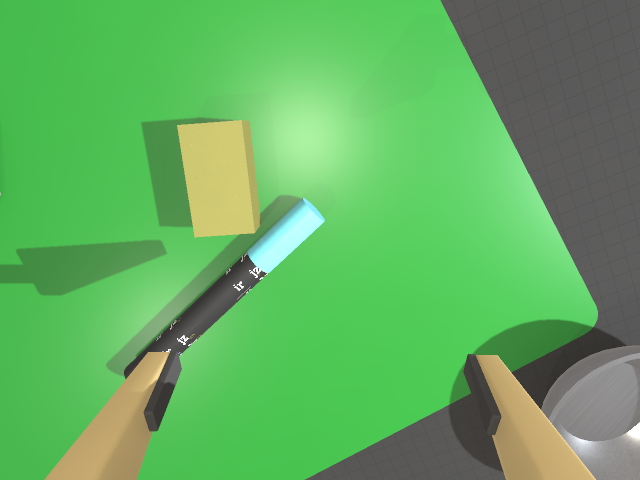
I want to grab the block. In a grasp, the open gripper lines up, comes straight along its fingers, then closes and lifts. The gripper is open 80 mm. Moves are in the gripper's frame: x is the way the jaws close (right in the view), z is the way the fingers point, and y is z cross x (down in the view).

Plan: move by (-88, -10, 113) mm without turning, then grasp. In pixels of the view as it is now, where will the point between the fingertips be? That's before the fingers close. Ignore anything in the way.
(150, 178)

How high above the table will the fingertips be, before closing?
5 mm

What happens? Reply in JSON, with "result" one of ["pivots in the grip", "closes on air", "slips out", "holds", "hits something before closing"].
{"result": "hits something before closing"}
